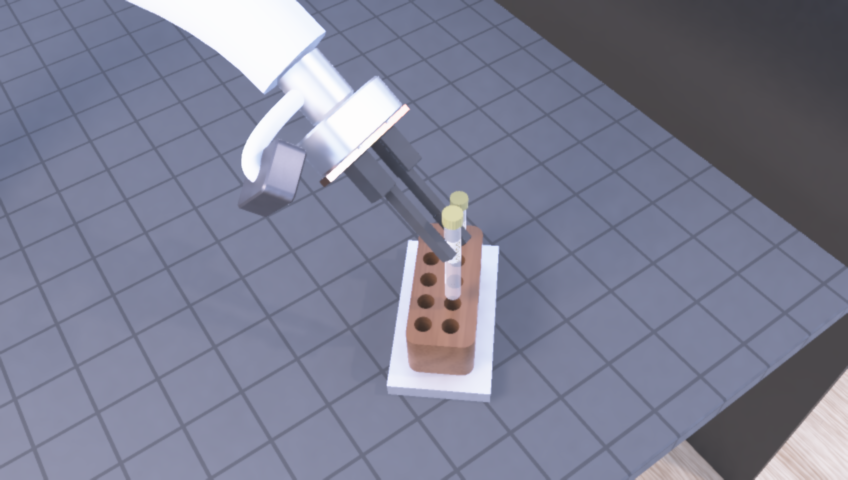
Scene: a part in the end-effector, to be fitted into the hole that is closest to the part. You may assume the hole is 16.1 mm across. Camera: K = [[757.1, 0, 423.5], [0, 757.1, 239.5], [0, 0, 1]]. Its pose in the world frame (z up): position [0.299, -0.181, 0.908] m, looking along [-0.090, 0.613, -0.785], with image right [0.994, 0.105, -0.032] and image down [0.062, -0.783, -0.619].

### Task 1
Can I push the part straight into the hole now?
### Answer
Yes. It's lined up and straight, so slide it straight in.
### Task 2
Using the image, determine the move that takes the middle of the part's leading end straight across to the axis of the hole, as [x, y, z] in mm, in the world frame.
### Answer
[-0.3, 0.2, 0.0]
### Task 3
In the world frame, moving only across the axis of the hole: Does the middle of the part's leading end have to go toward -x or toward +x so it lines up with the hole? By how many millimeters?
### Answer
0.3 mm -x
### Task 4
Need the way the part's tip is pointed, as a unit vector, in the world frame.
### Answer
[0.00, 0.00, -1.00]
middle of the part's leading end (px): [452, 294]
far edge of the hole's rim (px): [452, 295]
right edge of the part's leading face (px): [459, 294]
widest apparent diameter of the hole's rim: 18 px
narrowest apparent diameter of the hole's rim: 15 px
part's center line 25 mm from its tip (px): [452, 277]
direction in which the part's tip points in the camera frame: [0.03, 0.62, 0.78]
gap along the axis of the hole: 15.0 mm
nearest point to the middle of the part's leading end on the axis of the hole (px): [452, 293]
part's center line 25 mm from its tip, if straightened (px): [452, 277]
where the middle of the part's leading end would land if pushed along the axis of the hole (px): [452, 303]
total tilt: 0°
